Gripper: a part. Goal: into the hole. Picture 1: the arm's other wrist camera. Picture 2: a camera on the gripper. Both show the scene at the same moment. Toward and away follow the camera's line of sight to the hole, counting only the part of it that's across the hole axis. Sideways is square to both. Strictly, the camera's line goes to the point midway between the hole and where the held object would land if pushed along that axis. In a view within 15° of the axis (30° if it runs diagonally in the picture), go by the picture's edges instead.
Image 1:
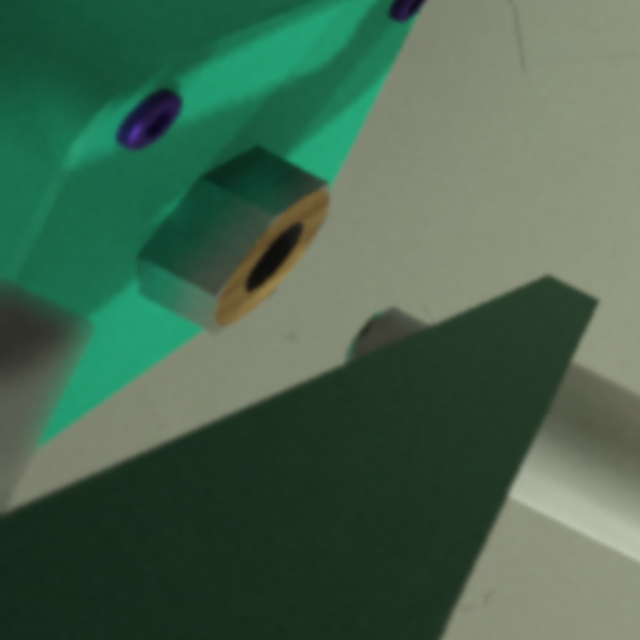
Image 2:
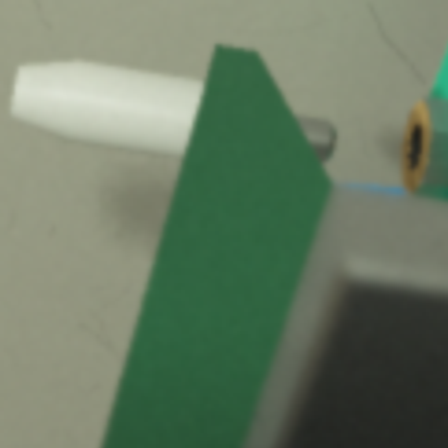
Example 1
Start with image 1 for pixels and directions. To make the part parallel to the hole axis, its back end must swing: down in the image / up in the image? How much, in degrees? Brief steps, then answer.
Tip at (362, 336)
20 mm back along its center line: (570, 440)
If it were straight, that would be at (568, 443)
The difference has a component of 4.0 px up in the image
At about 15.17 px/mm, that's 4.0 / 15.17 = 0.3 mm
Its back end leans asin(0.3 / 20) = 1° that way, so its tip points down in the image
So: down, 1°

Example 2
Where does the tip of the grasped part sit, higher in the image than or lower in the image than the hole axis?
lower
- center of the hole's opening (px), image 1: (274, 256)
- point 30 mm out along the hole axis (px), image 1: (575, 413)
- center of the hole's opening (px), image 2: (415, 147)
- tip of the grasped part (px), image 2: (332, 143)
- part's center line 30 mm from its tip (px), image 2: (89, 103)
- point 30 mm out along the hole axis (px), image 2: (177, 111)
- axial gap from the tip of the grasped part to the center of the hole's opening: 10.9 mm
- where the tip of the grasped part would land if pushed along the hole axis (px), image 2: (419, 156)
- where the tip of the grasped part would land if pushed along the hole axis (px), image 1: (250, 277)

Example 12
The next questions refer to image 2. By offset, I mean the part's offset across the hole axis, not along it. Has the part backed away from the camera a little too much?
No

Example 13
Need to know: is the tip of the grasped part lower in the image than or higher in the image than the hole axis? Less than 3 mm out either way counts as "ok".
ok

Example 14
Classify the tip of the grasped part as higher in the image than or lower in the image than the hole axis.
lower
